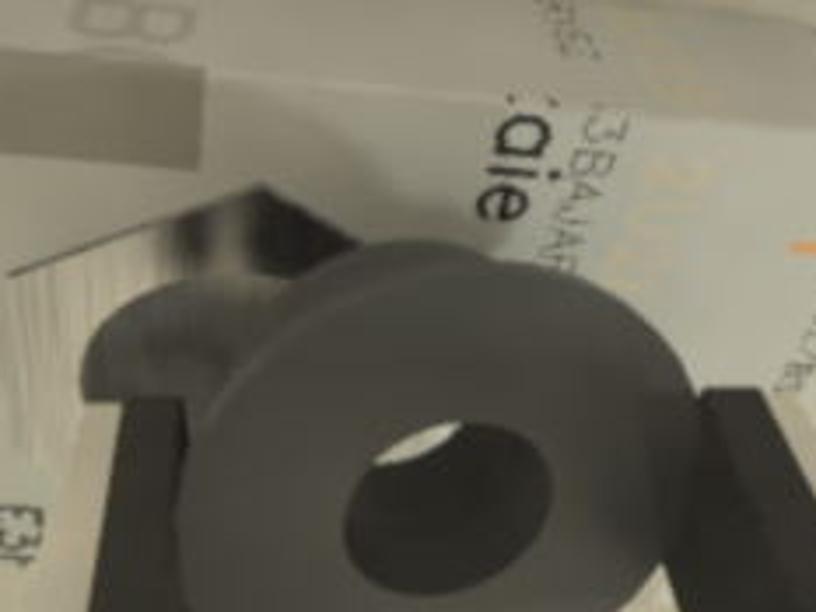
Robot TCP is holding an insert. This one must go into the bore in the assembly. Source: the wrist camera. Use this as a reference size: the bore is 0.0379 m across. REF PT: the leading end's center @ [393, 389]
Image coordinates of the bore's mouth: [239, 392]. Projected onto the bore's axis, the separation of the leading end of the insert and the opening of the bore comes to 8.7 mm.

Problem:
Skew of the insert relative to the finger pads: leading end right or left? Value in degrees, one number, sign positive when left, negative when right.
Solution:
9

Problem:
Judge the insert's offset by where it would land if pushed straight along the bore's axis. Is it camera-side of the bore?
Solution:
Yes.

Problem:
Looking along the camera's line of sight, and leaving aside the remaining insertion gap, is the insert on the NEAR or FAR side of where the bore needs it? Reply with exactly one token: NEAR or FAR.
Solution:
NEAR

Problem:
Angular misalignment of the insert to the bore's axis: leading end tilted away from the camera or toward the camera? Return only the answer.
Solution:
Away

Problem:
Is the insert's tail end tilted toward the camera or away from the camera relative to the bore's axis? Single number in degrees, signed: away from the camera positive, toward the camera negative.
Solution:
-12

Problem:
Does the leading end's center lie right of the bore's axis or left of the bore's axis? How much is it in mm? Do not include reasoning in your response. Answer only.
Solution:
Right, 17.1 mm

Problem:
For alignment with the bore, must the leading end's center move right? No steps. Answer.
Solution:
No
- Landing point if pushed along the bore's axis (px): [386, 329]
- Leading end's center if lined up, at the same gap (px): [235, 453]
